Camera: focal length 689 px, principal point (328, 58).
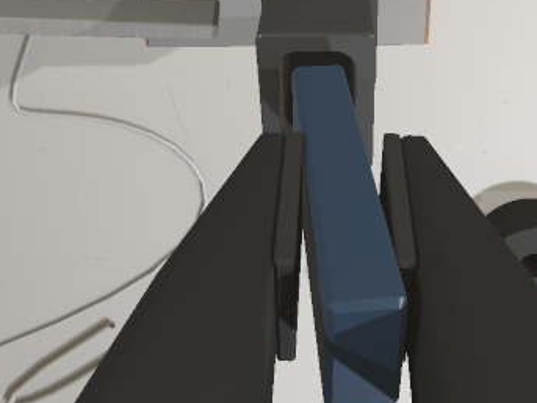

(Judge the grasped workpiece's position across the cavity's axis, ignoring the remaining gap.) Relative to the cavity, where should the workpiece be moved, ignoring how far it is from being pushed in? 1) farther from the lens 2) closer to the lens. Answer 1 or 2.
1
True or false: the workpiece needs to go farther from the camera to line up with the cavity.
True
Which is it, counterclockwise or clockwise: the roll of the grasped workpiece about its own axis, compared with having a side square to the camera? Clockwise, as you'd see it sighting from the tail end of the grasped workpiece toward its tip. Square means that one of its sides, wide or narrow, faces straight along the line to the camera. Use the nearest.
Clockwise
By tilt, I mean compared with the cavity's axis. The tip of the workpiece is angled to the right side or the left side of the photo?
It is angled to the left side.
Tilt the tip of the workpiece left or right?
Right
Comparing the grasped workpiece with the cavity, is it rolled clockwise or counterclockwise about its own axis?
Clockwise
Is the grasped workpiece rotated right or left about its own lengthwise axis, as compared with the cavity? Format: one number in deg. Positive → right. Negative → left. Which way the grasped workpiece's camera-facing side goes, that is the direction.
+2
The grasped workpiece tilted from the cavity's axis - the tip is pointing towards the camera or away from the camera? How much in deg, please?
2° away
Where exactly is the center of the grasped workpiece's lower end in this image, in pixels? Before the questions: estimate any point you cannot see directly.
(317, 108)
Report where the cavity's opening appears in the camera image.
(317, 106)
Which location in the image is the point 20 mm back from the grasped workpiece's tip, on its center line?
(332, 187)
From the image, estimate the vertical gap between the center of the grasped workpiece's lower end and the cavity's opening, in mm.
3.0
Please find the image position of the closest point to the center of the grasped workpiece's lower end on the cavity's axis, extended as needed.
(316, 117)
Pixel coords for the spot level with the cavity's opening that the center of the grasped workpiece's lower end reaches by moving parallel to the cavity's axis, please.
(317, 98)
